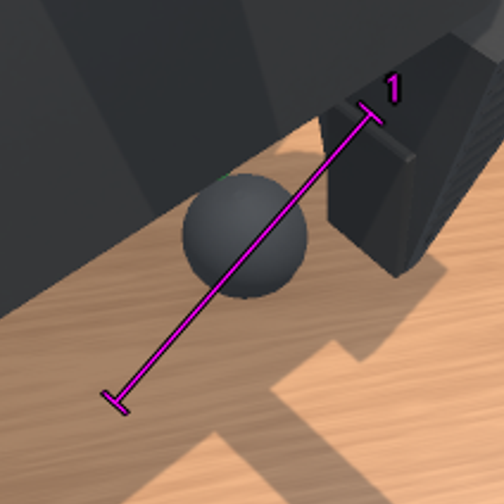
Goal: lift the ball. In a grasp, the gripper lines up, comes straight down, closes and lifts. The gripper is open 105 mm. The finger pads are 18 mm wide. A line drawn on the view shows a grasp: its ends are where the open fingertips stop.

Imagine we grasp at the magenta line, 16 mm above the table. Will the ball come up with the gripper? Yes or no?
Yes
